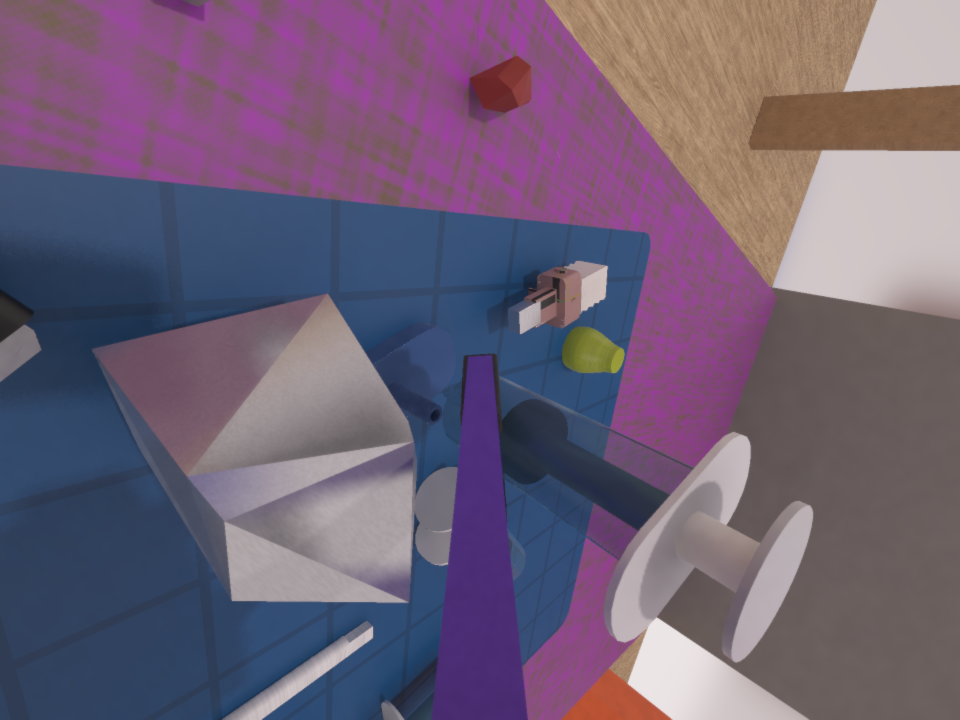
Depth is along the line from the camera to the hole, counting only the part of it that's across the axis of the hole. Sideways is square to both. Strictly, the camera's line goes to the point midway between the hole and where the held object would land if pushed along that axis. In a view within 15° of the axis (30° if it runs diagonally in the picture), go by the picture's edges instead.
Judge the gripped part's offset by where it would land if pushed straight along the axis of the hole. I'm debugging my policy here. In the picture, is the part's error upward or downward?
Upward

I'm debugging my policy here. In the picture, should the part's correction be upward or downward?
Downward

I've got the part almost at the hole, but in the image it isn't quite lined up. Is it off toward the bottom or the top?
top

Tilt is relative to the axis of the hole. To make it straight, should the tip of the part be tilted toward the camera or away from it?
The tip should be tilted 8° toward the camera.

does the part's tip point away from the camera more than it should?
yes

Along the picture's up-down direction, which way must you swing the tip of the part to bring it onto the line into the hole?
Downward

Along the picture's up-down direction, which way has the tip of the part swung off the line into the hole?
Upward
